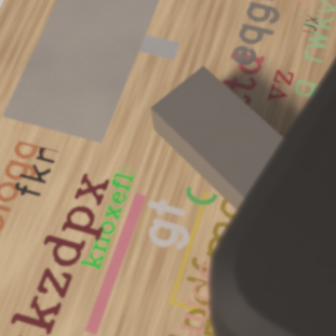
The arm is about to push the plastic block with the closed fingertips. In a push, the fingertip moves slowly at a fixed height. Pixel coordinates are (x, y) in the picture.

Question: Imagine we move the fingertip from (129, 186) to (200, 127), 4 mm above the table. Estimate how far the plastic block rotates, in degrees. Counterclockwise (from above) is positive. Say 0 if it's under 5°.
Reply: -33

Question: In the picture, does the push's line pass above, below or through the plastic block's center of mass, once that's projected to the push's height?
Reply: Above it

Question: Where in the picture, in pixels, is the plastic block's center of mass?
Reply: (229, 146)
